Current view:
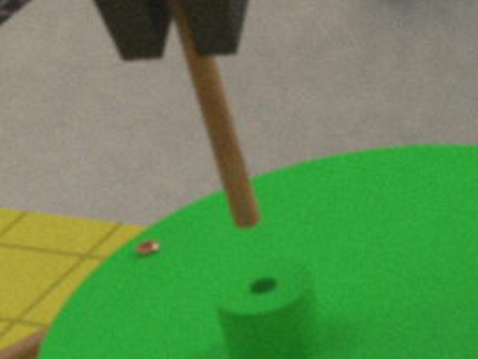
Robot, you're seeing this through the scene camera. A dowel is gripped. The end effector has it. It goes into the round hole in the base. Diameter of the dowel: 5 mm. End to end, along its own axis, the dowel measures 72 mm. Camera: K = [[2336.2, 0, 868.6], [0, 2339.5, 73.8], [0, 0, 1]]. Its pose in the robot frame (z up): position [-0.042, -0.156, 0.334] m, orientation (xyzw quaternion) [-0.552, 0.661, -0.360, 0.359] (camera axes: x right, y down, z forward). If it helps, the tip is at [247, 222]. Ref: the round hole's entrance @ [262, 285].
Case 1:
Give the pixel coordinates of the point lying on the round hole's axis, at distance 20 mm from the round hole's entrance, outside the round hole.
[240, 195]
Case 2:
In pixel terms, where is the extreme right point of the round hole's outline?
[277, 281]
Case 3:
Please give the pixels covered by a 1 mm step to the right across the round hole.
5.5
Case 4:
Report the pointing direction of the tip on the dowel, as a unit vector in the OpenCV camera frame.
[0.11, 0.87, 0.49]
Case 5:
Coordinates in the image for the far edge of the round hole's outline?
[260, 278]
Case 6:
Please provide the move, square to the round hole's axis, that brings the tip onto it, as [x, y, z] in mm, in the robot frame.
[0.0, 0.1, 0.0]
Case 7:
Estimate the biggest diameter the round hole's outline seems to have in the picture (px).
30 px
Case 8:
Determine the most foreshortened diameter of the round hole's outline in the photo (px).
15 px
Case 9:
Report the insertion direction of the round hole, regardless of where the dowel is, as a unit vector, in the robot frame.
[0.00, 0.00, -1.00]
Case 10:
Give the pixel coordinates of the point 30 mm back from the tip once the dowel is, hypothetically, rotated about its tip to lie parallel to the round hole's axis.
[213, 81]
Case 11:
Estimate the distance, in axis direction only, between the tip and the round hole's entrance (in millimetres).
14.0 mm
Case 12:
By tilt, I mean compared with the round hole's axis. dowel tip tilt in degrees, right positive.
2.1
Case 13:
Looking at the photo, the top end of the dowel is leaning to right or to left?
left
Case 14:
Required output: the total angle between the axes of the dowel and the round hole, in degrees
2.2 degrees
